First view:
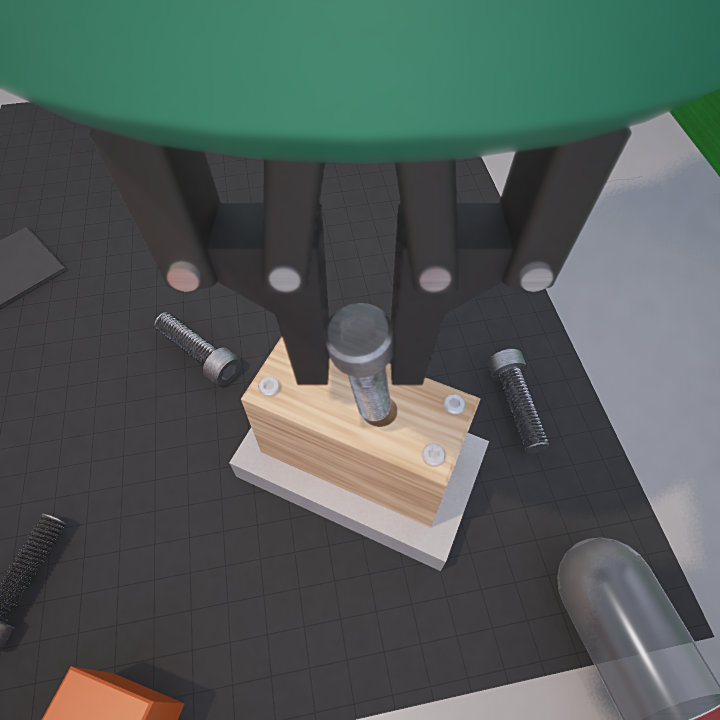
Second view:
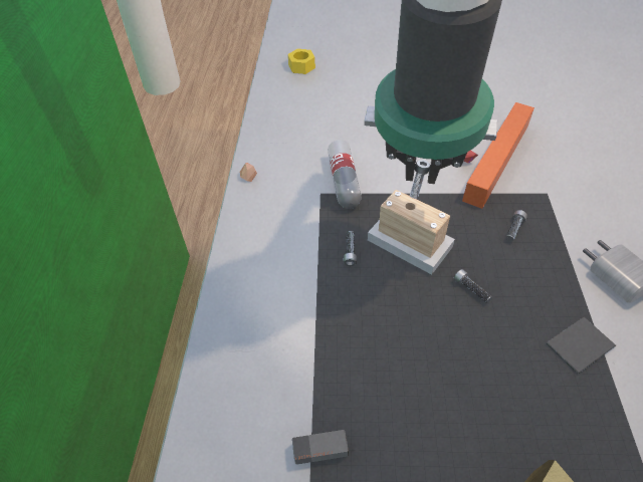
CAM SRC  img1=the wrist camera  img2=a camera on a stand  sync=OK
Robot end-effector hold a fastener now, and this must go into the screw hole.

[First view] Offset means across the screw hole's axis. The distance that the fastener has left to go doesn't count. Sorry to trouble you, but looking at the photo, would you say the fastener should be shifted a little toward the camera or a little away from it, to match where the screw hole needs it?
away
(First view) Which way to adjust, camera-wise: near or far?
Far.
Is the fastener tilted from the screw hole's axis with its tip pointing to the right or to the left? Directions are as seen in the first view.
Right
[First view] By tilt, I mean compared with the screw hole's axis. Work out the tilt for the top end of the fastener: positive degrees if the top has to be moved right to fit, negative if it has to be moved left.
+5.6°
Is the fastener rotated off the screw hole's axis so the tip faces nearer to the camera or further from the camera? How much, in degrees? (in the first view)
6.0° further
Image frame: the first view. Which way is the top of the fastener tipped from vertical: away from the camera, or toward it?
toward
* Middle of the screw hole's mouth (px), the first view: [379, 410]
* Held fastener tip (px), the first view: [374, 406]
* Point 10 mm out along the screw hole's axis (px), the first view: [380, 390]
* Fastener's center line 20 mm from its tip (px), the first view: [366, 368]
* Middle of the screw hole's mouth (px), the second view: [410, 206]
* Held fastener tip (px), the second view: [413, 195]
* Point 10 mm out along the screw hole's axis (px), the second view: [411, 198]
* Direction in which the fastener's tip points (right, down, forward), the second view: [-0.10, 0.69, 0.71]
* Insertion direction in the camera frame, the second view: [0.02, 0.64, 0.77]
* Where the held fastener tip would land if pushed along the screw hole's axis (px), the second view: [412, 203]
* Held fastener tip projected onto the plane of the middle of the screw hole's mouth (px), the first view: [373, 424]
